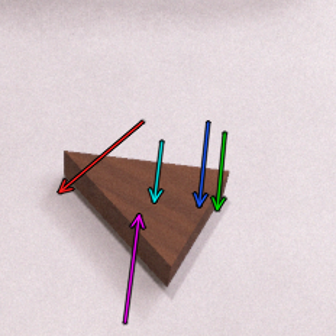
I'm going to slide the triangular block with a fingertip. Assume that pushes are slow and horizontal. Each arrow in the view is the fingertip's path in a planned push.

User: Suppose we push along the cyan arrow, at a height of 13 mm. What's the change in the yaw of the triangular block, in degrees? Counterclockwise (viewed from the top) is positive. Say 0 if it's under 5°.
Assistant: 0
